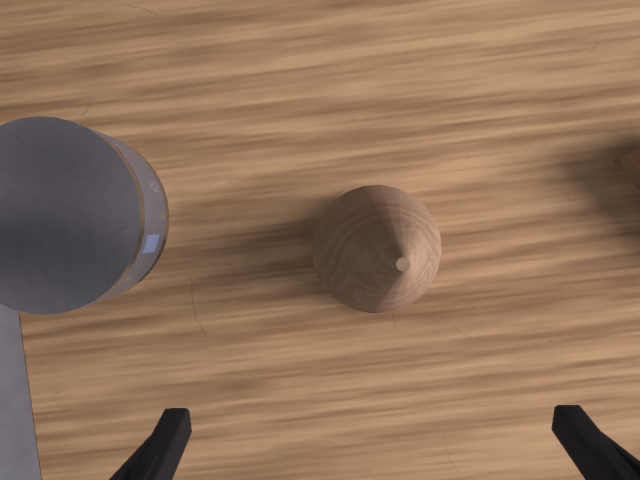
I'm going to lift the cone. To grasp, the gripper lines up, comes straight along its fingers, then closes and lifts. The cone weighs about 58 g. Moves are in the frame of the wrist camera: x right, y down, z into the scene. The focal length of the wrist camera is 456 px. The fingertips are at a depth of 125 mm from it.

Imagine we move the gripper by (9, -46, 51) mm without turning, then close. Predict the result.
It's held firmly, and lifts cleanly.
